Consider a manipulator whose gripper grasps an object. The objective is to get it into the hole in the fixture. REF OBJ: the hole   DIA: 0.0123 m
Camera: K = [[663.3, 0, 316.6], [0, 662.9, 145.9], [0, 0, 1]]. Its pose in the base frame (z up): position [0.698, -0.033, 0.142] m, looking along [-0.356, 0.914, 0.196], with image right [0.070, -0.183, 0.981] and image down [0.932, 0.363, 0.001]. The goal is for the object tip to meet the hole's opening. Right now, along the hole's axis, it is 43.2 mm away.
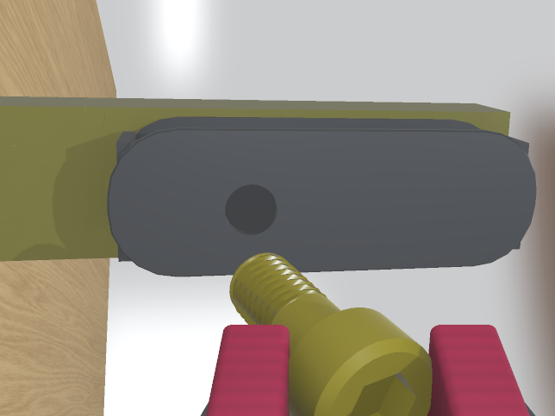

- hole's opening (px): (251, 209)
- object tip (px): (260, 283)
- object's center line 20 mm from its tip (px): (316, 341)
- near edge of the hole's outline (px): (243, 185)
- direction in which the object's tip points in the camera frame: [-0.48, -0.26, 0.84]
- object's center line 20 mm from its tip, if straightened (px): (275, 334)
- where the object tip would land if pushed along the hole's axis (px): (239, 215)

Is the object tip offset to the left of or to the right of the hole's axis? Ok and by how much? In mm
2.9 mm left

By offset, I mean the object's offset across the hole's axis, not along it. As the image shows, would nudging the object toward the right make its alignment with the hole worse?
No

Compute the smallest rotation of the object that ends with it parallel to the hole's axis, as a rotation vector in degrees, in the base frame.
[16, 9, -6]

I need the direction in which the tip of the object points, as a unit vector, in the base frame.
[-0.57, 0.76, -0.31]

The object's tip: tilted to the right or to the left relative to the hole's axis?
left

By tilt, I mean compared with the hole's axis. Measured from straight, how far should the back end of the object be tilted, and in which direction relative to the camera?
11°, toward the camera

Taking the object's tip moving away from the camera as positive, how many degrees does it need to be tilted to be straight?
11°

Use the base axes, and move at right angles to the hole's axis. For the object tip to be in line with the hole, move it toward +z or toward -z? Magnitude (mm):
2.7 mm +z

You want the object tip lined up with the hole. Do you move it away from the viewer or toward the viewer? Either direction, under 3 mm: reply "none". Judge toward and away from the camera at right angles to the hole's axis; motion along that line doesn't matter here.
none
